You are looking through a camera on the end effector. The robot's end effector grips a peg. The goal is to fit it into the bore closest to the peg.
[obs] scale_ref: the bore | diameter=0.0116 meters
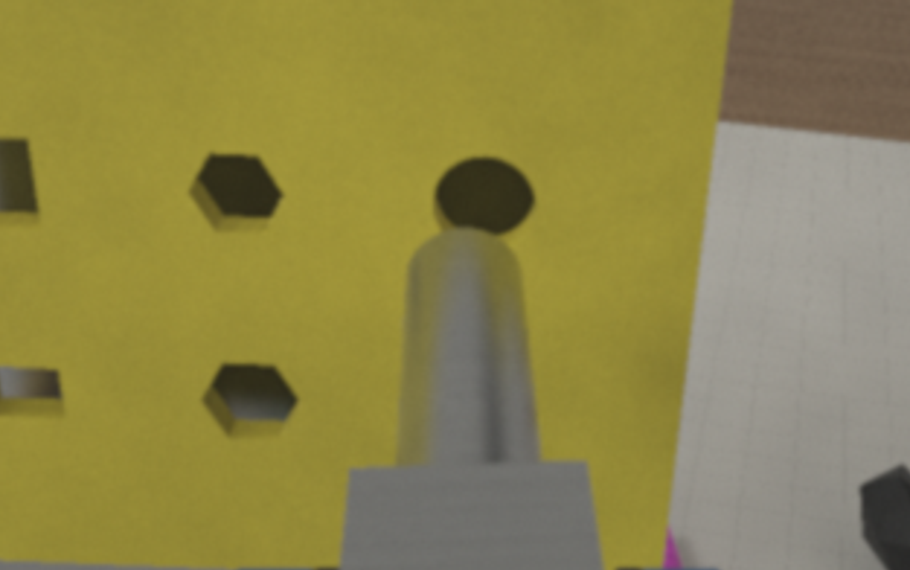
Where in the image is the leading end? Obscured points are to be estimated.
(464, 273)
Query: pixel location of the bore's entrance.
(484, 205)
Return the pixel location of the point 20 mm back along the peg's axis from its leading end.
(467, 390)
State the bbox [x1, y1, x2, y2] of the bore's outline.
[432, 156, 535, 253]
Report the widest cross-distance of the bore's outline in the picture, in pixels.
104
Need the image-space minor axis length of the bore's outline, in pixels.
96
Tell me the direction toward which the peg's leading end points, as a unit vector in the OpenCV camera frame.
[-0.06, -0.55, 0.83]
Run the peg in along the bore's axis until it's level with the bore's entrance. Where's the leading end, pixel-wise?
(475, 169)
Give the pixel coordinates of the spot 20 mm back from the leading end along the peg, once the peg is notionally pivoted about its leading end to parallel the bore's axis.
(451, 381)
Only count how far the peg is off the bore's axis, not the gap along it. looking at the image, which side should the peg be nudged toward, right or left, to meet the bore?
right
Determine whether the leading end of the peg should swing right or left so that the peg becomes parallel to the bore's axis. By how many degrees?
4 deg right
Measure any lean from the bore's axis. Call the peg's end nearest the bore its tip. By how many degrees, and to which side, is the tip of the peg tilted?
4° to the left
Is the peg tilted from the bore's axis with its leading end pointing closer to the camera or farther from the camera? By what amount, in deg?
2 deg closer
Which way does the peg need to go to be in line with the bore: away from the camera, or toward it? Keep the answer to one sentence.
It needs to go away from the camera.
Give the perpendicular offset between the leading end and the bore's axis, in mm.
4.3
